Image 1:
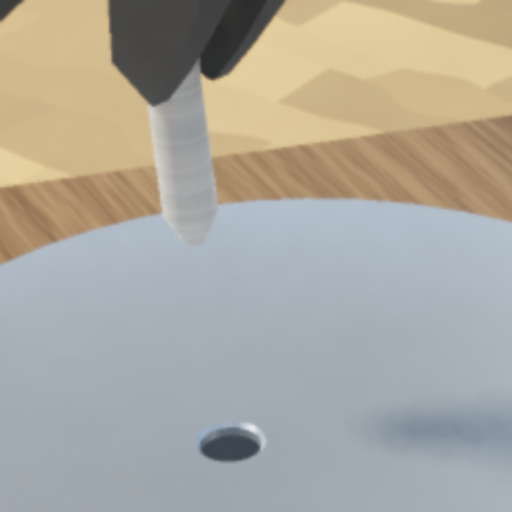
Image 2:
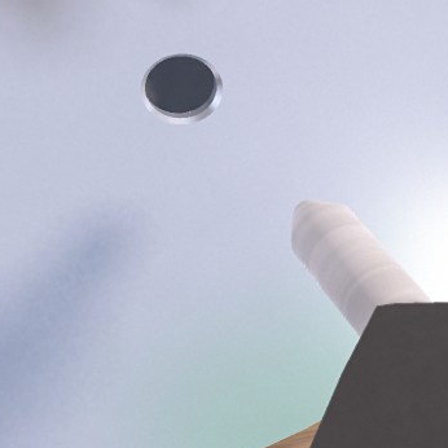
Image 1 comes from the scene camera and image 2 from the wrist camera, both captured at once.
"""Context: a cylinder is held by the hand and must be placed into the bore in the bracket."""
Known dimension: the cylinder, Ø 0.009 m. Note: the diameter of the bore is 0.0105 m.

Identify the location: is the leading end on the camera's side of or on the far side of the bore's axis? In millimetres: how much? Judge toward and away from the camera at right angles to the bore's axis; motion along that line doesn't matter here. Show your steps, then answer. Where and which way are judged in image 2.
Image 2: leading end at [305, 210], bore at [182, 90]
Image 1: leading end at [194, 241], bore at [230, 441]
Let g be the gap along the axis, d the offset away from image 2's camera, and s the offset to the right in image 2
s ≈ 7.0 mm
In image 2 it looks 19.2 mm out along the axis: 0.49 g + 0.87 d - 0.04 s = 19.2
In image 1 it looks 32.9 mm out along the axis: 0.82 g + 0.45 d + 0.35 s = 32.9
Solving: g = 36.0 mm, d = 2.1 mm
Final answer: far side, 2.1 mm
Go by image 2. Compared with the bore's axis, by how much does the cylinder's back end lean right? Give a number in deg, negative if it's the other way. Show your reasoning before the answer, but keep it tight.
Leading end at [305, 210]
10 mm back along its center line: [341, 253]
If it were straight, that would be at [331, 256]
The difference has a component of 9.7 px right
At about 8.25 px/mm, that's 9.7 / 8.25 = 1.2 mm
Its back end leans asin(1.2 / 10) = 7° that way, so its leading end points left
Final answer: 7
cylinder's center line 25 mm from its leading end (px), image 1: [175, 100]
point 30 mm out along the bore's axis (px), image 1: [223, 291]
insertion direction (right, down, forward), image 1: [-0.02, 0.84, 0.54]
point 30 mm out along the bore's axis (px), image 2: [236, 197]
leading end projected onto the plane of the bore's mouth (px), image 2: [231, 82]
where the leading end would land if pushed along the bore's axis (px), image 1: [204, 423]
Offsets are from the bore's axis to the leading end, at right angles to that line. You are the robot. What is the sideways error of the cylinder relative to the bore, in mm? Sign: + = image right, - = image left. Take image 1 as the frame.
-4.2 mm
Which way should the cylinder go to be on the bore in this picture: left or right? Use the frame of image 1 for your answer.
right
